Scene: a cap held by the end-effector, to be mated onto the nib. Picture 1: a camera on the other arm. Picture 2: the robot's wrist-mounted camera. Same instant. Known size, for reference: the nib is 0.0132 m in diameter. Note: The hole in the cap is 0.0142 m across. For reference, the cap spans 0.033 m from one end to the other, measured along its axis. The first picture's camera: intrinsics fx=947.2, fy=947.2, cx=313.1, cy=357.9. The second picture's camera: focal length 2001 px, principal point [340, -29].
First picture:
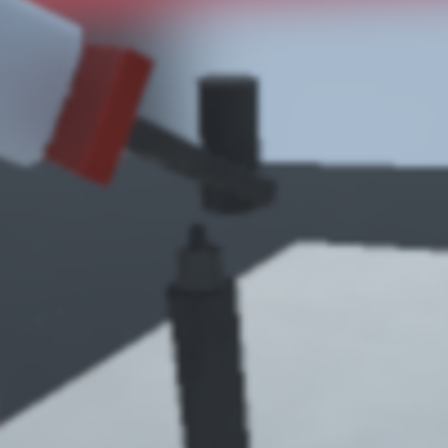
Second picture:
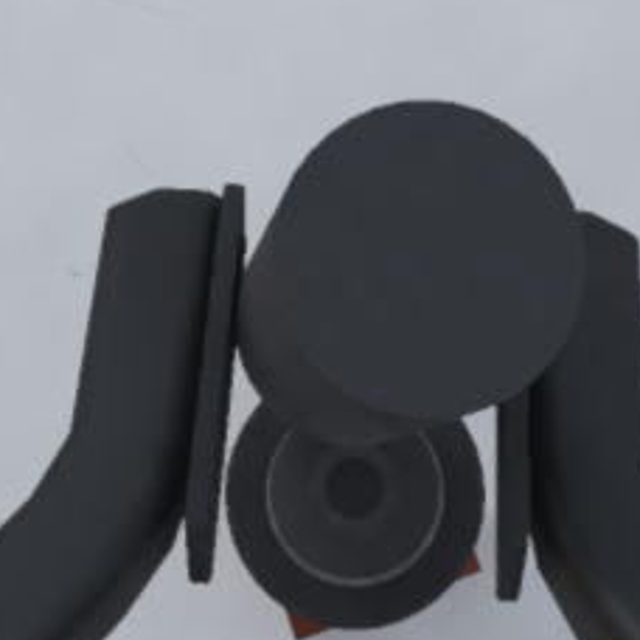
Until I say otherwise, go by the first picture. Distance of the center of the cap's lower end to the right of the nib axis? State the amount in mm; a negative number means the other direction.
+9.5

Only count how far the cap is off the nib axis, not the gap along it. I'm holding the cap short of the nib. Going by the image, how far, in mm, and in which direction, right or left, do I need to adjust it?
9.5 mm, left

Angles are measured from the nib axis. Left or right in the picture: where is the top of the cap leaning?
Right

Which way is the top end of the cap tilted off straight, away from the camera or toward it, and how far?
Toward the camera, 6 degrees

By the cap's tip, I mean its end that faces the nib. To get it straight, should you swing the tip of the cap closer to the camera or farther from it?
closer

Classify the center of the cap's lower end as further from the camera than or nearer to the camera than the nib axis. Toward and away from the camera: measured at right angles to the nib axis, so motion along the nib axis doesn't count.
Further

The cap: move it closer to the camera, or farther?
Closer
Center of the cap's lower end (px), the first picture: [231, 205]
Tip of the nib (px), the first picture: [196, 226]
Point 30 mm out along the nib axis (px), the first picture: [185, 108]
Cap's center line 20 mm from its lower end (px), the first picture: [229, 130]
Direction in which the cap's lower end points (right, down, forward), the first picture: [-0.02, 0.89, 0.46]
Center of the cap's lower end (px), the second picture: [354, 320]
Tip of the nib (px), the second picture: [354, 487]
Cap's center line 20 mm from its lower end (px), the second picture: [395, 285]
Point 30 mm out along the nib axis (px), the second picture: [354, 474]
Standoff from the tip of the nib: 3.9 mm
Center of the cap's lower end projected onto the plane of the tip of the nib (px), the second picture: [354, 326]
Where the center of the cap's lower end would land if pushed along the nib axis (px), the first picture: [232, 219]
